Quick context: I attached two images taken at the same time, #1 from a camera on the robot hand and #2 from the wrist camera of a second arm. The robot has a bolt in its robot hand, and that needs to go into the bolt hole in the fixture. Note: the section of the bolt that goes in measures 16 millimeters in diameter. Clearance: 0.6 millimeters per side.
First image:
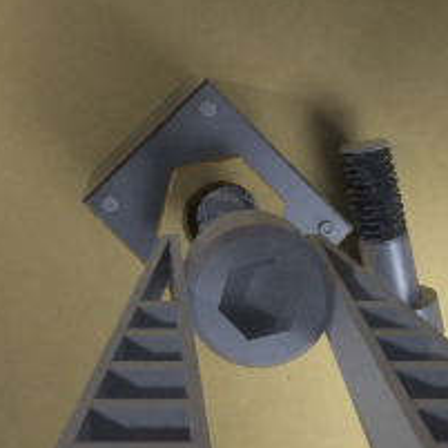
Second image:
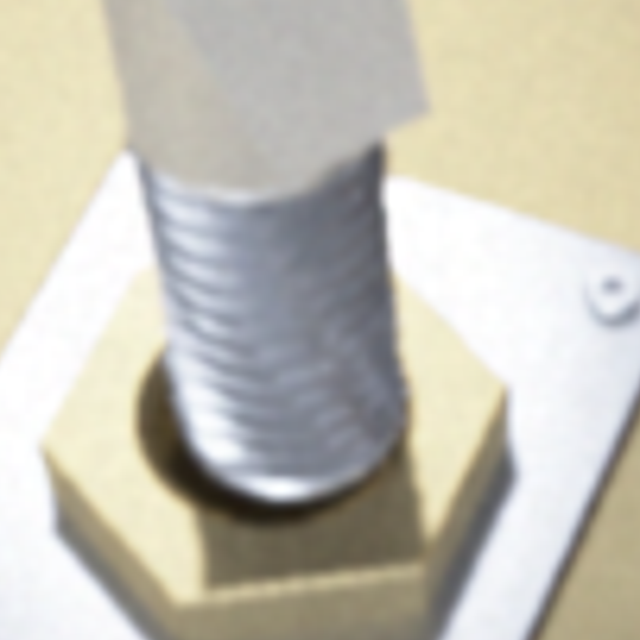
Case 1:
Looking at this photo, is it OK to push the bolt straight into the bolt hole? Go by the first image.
Not yet. Tilt the bolt's back end 3° to the right, pivoting on its tip. Move the bolt 1.5 mm to the left and 1.0 mm toward the bottom of the picture. Then push it straight in.
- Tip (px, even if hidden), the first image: (228, 217)
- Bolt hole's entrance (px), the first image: (221, 219)
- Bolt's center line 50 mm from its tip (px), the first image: (251, 276)
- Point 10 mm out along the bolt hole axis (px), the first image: (226, 229)
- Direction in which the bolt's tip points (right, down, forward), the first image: [0.05, -0.07, 1.00]
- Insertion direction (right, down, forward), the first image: [0.01, -0.07, 1.00]
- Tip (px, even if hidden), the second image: (294, 410)
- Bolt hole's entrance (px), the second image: (273, 410)
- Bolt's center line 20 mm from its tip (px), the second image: (267, 210)
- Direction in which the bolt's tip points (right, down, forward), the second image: [0.03, 0.47, 0.88]
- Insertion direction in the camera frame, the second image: [0.02, 0.43, 0.90]
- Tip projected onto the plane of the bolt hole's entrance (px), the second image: (295, 421)
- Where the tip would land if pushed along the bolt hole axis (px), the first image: (227, 215)

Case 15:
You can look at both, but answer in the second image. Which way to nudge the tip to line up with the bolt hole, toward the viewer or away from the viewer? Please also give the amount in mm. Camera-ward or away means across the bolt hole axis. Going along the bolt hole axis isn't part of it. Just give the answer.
Away, 1.2 mm

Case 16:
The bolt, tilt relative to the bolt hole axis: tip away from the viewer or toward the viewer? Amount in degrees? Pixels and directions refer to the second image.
Toward, 2°
